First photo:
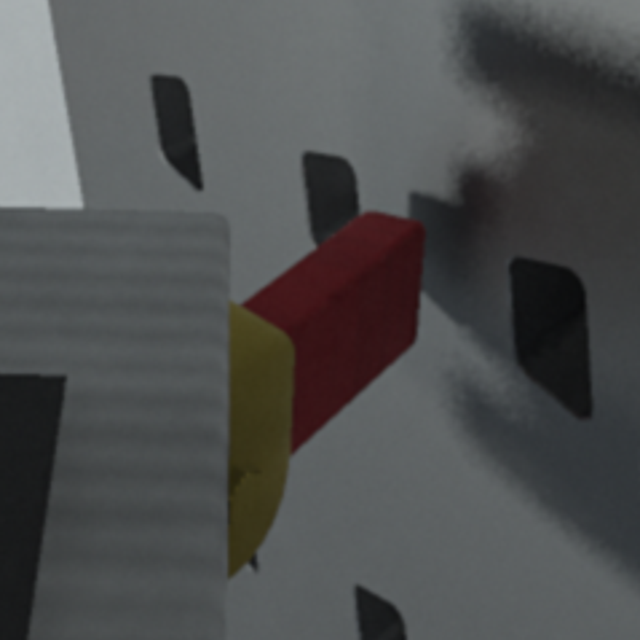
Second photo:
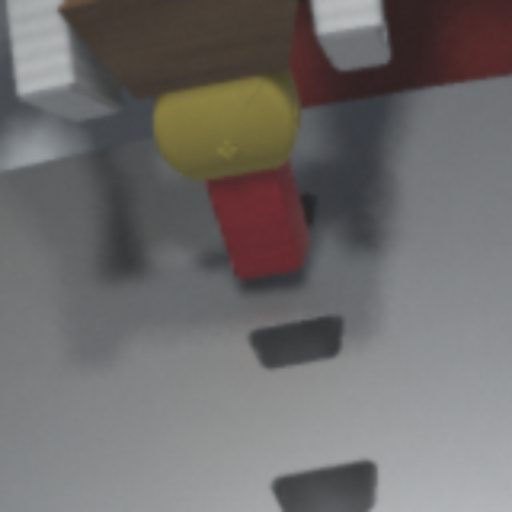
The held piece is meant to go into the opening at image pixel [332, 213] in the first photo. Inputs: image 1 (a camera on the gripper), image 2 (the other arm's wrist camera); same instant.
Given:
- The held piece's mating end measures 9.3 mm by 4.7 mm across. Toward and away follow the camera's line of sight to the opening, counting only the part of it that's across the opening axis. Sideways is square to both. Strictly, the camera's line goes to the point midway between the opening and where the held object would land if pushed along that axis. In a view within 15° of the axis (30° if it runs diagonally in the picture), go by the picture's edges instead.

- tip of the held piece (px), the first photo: (392,268)
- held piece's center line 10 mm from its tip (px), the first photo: (297,346)
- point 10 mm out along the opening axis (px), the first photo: (226,279)
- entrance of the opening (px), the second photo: (298,341)
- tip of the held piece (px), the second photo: (269,261)
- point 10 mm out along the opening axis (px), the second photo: (286,281)
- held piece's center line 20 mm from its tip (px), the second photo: (225,110)
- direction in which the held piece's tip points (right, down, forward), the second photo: [0.17, 0.65, 0.74]
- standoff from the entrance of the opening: 3 mm
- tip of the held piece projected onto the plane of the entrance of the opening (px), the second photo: (273,280)
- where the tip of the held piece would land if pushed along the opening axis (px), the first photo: (425,246)

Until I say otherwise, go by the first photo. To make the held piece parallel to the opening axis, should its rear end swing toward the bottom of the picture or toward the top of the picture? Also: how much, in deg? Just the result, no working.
3° up

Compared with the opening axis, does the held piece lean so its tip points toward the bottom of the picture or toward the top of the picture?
up

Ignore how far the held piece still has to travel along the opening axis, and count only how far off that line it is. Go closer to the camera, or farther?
Farther.

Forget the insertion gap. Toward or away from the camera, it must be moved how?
Away from the camera

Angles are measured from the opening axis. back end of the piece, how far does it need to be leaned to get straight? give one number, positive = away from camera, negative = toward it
+10°

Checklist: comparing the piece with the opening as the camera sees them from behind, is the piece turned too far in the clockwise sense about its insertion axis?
Yes
